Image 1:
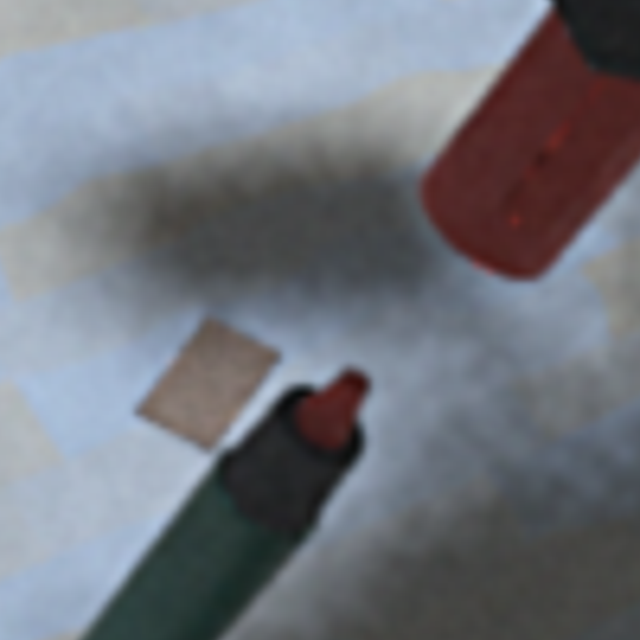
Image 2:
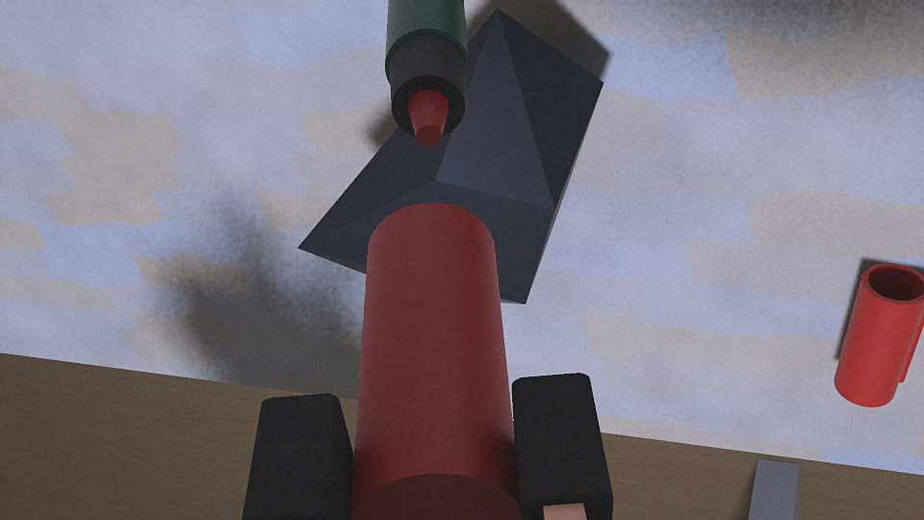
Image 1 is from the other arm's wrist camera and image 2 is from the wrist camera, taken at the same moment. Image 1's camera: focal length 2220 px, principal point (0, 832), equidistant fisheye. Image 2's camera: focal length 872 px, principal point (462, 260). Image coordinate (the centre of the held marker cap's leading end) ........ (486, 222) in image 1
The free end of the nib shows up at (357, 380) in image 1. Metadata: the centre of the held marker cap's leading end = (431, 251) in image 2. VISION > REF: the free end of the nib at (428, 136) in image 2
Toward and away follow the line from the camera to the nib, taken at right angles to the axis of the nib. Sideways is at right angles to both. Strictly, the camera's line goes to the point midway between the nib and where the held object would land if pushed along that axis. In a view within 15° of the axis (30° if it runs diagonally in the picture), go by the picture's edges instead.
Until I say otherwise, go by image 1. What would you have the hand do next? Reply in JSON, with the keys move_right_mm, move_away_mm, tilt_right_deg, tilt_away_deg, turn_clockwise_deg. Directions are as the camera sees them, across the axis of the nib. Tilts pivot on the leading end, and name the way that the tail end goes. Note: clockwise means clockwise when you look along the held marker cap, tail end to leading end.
{"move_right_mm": -0.2, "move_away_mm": 0.1, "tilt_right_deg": 0, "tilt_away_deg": 0, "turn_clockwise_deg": 0}
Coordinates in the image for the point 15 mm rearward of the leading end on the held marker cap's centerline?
(559, 131)
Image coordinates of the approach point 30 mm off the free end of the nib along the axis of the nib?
(490, 214)
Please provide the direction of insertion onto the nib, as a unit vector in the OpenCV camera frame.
[-0.38, 0.47, 0.80]
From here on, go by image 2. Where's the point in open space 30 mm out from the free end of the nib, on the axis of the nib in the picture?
(431, 256)
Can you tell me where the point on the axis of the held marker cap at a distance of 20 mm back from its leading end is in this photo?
(433, 358)
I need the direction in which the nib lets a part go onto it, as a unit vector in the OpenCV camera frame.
[-0.04, -0.66, 0.75]
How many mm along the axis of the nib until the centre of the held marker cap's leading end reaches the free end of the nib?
28.9 mm
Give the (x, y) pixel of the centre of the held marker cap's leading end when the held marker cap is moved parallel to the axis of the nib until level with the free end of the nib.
(429, 137)
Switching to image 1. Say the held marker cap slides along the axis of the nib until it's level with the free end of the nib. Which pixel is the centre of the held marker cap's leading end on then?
(358, 381)
